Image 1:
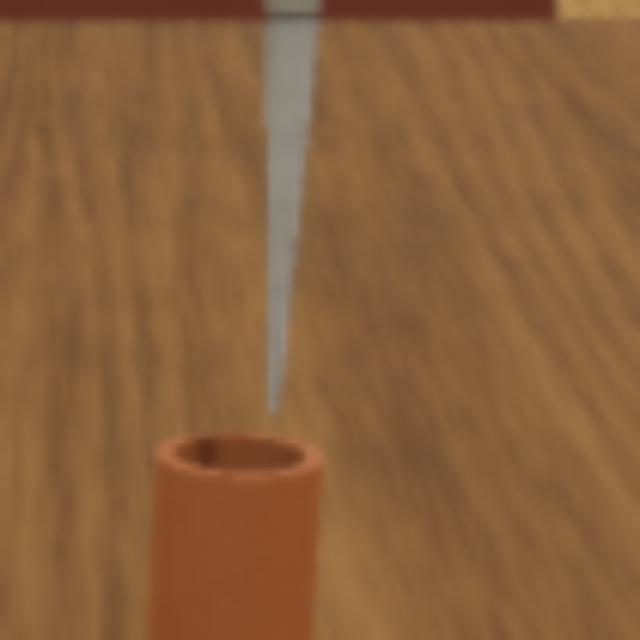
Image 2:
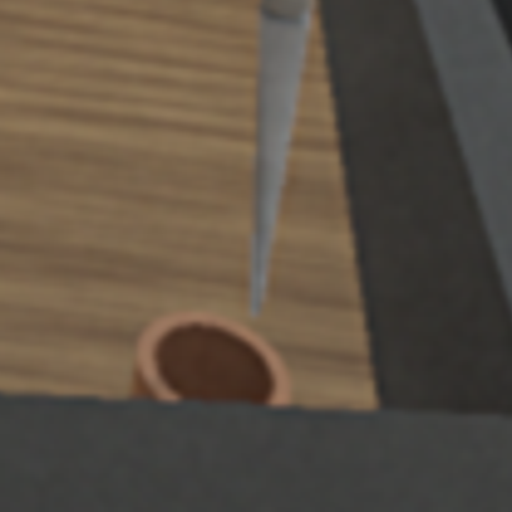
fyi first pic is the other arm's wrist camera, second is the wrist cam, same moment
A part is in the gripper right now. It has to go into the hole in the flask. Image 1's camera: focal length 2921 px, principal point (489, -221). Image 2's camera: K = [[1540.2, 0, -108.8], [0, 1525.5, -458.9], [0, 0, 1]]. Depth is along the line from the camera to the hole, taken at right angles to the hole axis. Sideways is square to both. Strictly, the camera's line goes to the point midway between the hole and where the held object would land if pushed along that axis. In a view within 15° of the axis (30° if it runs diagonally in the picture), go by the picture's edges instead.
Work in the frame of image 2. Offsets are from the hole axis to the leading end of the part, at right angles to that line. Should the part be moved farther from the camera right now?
No

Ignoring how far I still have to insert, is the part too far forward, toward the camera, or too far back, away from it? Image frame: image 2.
It's too far back.

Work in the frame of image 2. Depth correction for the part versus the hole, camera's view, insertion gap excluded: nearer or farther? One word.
nearer

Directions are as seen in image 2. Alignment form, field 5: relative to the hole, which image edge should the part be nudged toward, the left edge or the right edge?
Left edge

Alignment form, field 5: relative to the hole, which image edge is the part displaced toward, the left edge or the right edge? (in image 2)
Right edge

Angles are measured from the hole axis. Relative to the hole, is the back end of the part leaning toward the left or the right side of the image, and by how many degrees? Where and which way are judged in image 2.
Toward the left side, 5 degrees

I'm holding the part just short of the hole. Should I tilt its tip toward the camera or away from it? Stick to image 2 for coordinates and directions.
Toward the camera.

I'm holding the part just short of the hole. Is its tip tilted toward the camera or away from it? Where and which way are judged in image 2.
Away from the camera.
